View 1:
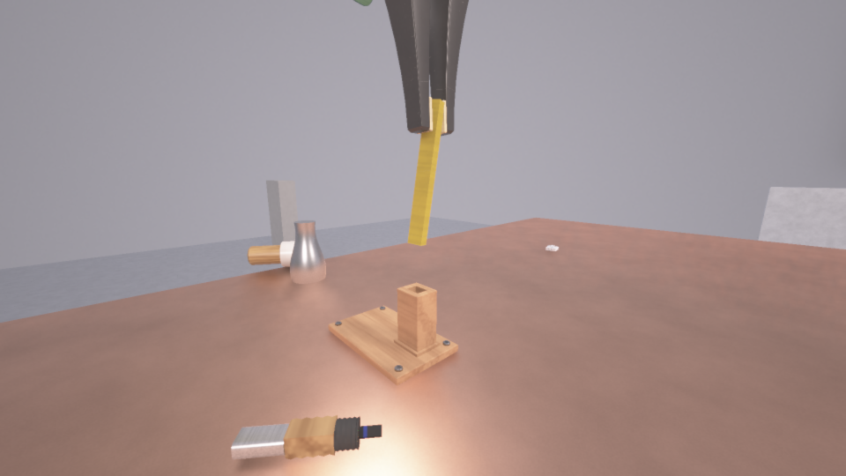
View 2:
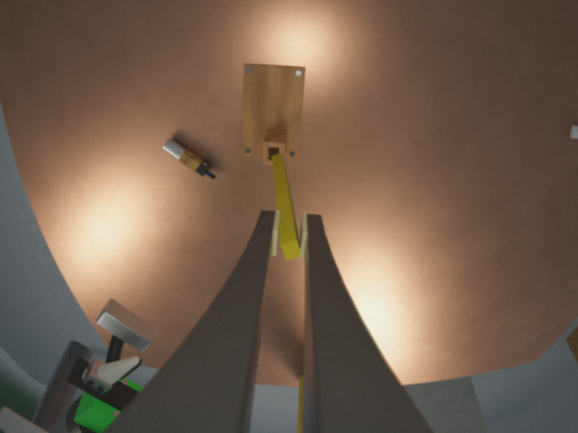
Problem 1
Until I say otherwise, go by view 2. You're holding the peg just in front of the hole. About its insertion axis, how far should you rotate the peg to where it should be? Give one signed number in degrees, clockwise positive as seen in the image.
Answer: +19°
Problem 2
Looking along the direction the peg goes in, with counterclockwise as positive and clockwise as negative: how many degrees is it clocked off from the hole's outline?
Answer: 19°
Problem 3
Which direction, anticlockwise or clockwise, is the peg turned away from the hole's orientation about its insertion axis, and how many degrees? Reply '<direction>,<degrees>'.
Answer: anticlockwise,19
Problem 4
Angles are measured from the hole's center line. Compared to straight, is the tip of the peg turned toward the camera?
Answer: Yes
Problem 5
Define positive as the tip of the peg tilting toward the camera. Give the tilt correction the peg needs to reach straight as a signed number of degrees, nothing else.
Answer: -2
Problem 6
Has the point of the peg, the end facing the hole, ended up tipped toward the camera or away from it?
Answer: Toward the camera
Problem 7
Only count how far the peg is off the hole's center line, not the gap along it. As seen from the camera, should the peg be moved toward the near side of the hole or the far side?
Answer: far
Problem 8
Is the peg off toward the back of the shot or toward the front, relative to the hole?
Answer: Toward the front
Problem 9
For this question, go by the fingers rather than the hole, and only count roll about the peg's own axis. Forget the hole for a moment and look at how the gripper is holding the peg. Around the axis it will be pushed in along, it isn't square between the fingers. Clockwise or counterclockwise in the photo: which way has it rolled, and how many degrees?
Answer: counterclockwise, 18 degrees
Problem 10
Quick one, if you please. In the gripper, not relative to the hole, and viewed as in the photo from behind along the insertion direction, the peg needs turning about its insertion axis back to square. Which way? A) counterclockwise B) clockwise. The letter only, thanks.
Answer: B
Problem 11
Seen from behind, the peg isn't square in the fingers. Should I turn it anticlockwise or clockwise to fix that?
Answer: clockwise
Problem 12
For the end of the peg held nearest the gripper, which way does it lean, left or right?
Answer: right
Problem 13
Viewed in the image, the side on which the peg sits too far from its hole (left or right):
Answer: Right
